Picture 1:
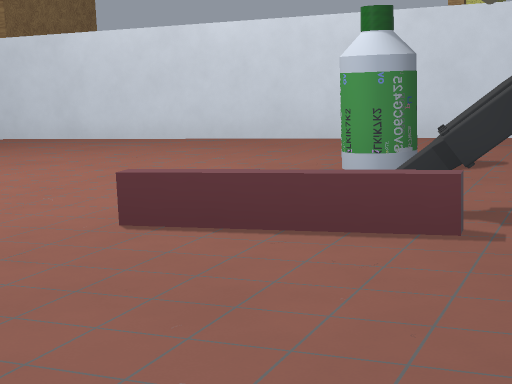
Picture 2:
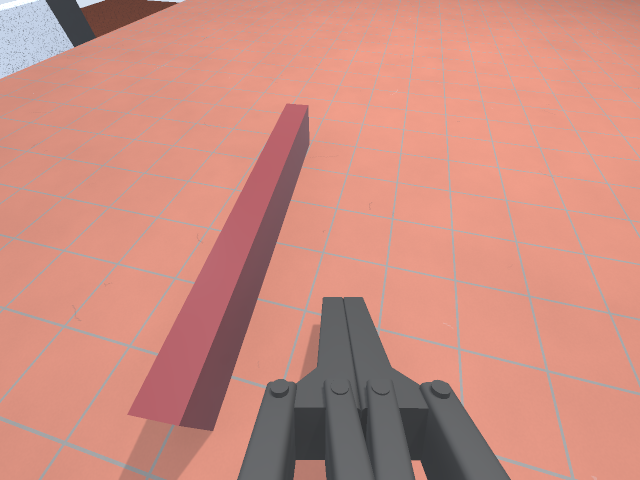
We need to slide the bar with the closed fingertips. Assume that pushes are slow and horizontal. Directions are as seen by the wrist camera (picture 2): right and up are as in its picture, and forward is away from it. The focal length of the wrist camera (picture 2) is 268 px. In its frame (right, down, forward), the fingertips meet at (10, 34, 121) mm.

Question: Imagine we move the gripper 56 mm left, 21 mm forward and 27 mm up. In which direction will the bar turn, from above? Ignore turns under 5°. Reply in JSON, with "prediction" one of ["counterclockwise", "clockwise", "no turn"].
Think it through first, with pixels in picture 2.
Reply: The push goes from (342, 314) to (234, 251).
In picture 2, it goes mostly left.
The center of mass is at (261, 215). Projected to the push's height, it's at (263, 225).
The push's line passes below the center of mass.
Pushing left, below the center of mass, turns it clockwise.
Answer: {"prediction": "clockwise"}
